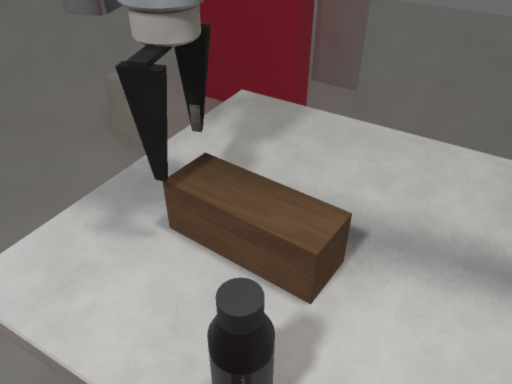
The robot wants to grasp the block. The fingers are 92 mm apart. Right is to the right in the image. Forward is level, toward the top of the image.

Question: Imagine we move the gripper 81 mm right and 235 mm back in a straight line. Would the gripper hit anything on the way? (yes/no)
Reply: yes
